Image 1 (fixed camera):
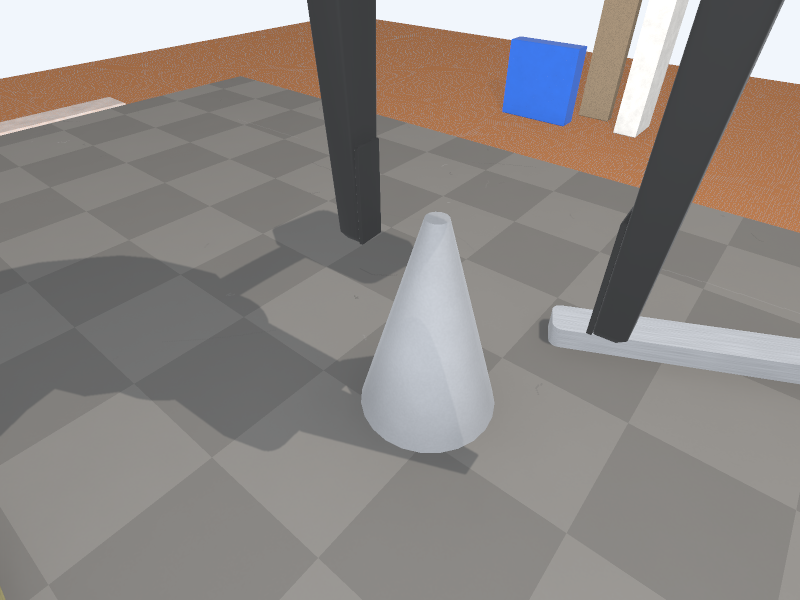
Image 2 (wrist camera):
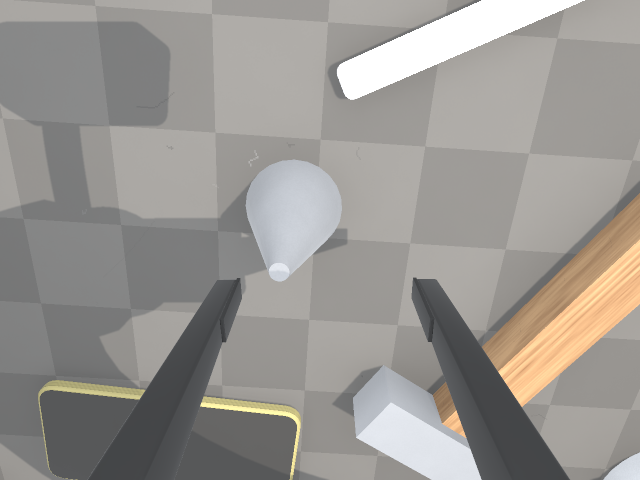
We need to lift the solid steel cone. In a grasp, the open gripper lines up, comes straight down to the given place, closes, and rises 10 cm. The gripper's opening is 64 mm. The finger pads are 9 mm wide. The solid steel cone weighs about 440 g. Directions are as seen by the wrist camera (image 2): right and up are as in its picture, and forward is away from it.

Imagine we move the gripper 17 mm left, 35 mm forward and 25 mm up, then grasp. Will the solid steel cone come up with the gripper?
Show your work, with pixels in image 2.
Open fingertips: (219, 224) and (358, 223)
Their height above the table: 26 mm
Way in: clear.
The fingers overlap it by 49 mm from their tips.
Width at the pads: 34 mm
Once gripped, the pads press on it about 15° from head-on.
Weight: about 440 g
Center of mass: (290, 221), 1 mm horizontally from the middle of where it's gripped
The pads can hold that.
Answer: Yes.

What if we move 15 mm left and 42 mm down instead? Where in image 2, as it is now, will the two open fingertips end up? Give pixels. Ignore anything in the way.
(202, 399) and (373, 399)

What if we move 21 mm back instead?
(229, 295) and (426, 294)
